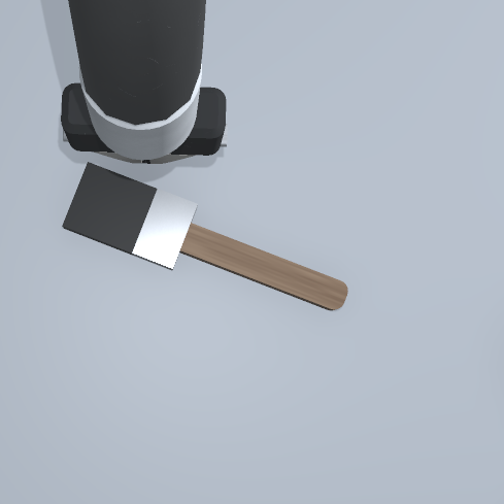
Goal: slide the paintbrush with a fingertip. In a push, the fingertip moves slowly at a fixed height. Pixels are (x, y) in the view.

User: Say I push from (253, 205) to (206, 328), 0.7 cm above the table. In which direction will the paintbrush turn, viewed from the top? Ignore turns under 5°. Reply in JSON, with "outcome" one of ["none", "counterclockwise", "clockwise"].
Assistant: {"outcome": "clockwise"}
